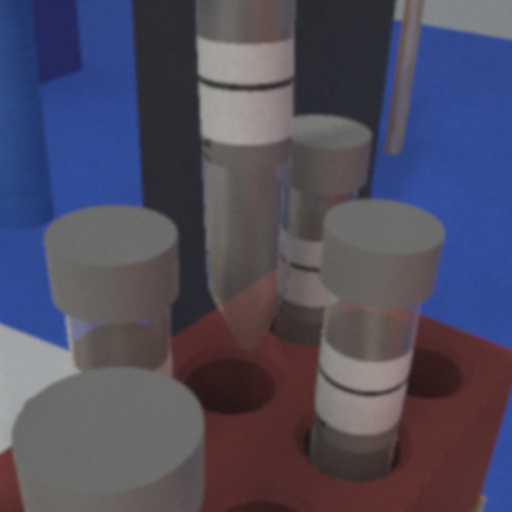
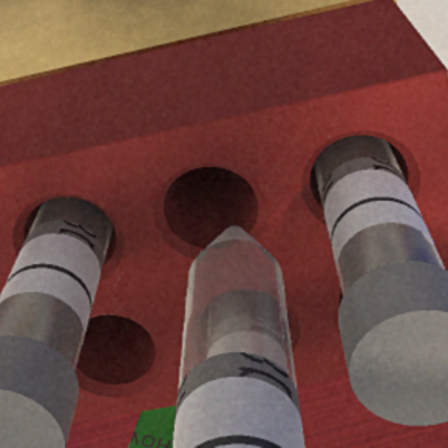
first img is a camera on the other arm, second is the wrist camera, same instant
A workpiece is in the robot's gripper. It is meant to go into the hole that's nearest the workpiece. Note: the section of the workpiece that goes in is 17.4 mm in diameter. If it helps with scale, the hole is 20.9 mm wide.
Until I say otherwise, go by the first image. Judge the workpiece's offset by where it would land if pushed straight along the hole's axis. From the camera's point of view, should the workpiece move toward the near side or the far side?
Toward the near side.
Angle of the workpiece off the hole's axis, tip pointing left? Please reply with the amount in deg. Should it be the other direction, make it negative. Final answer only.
-2
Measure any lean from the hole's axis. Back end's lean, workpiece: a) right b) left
b
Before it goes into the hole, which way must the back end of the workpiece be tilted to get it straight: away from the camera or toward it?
The back end must be tilted 3° toward the camera.
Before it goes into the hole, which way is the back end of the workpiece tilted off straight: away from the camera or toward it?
The back end is tilted 3° away from the camera.
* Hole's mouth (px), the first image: (231, 378)
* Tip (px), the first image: (249, 344)
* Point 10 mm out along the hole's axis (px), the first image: (231, 343)
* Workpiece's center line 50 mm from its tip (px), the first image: (246, 127)
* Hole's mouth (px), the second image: (210, 213)
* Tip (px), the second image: (234, 235)
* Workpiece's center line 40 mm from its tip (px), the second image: (237, 379)
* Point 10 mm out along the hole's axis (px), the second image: (209, 242)
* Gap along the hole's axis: 7.5 mm
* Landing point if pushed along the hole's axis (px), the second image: (234, 214)
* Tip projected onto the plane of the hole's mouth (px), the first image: (248, 370)
